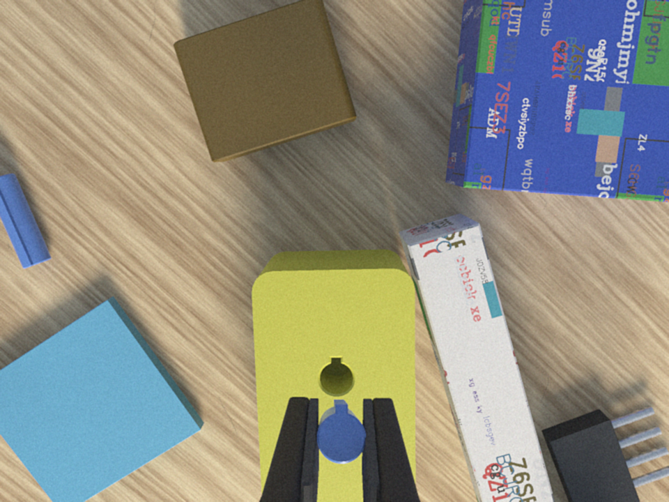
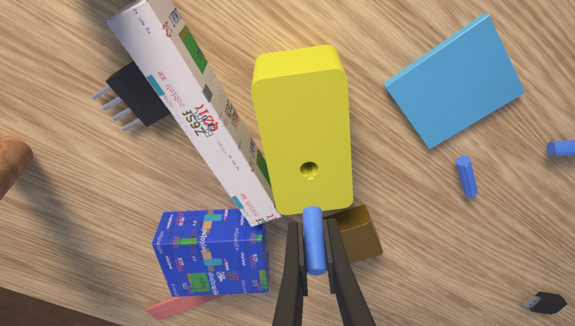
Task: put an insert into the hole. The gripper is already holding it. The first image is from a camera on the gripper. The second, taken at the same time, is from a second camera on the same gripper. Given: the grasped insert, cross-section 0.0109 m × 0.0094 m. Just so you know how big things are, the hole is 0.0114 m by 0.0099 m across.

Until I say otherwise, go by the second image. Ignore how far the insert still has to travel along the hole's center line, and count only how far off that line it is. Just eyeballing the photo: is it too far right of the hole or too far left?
It's too far left.

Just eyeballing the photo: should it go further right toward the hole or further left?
It should go further right.

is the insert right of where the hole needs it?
no

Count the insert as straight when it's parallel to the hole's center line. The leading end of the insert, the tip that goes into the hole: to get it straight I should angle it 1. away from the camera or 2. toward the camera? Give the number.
1

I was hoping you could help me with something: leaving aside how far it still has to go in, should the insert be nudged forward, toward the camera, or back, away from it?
forward

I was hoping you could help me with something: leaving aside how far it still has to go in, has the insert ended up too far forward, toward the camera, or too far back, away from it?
back
